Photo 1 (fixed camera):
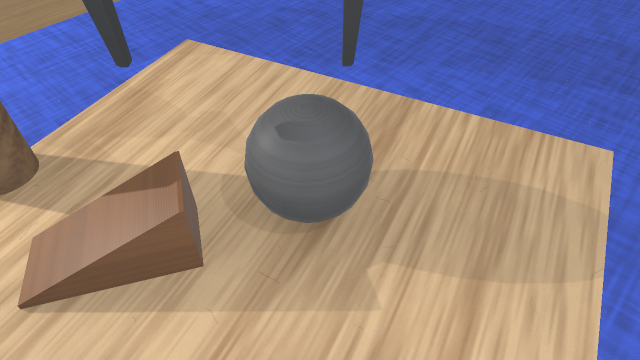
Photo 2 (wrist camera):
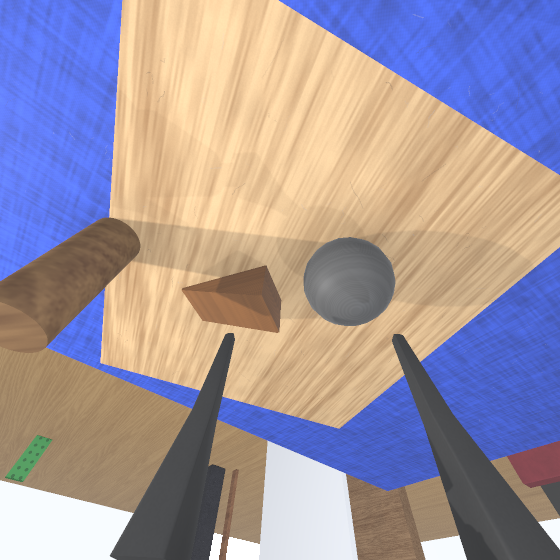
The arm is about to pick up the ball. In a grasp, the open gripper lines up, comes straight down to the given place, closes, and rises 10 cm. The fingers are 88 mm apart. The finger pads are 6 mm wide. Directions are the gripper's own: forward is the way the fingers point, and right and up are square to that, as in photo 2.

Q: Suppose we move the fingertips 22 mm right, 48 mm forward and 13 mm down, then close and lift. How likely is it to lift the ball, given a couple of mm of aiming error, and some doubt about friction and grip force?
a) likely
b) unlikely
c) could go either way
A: c

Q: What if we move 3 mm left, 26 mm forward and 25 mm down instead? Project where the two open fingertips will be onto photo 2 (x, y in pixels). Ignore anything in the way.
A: (241, 333) and (368, 334)

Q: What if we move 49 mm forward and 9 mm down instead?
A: (248, 294) and (369, 294)

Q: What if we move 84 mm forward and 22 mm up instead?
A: (250, 235) and (364, 234)

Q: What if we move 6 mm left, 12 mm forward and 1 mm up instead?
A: (228, 320) and (377, 321)
